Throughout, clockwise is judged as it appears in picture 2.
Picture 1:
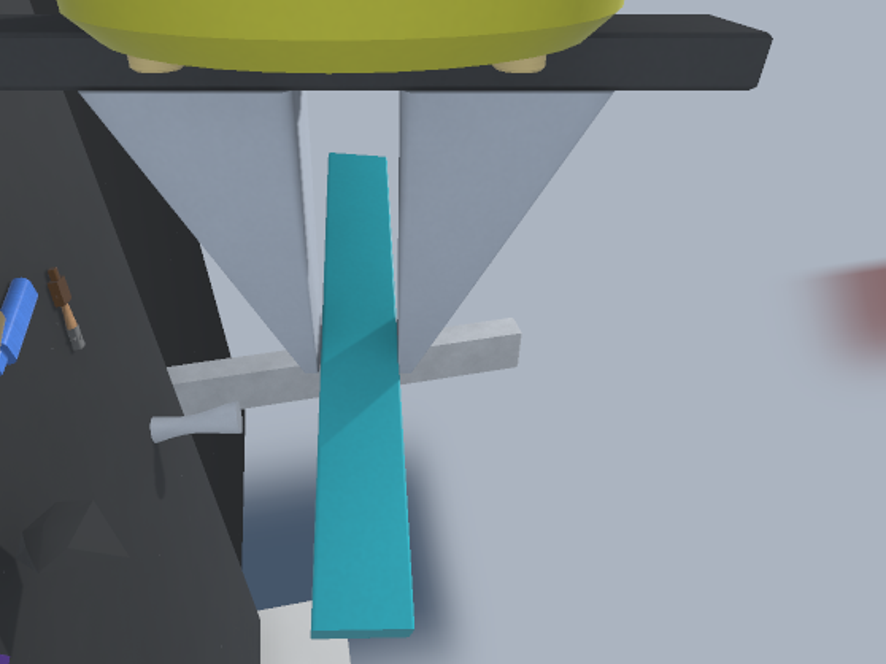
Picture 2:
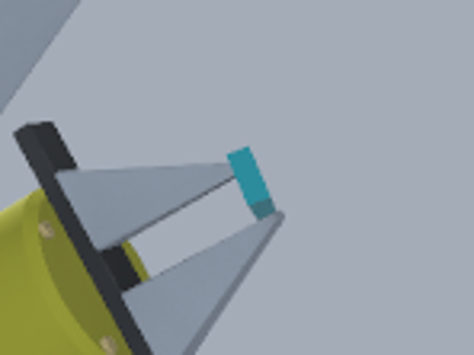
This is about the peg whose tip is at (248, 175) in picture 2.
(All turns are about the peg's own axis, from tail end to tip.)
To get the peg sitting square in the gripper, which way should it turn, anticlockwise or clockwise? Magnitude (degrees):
Anticlockwise, 7°
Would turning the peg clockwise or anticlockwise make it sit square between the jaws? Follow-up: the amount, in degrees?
Anticlockwise, 7°
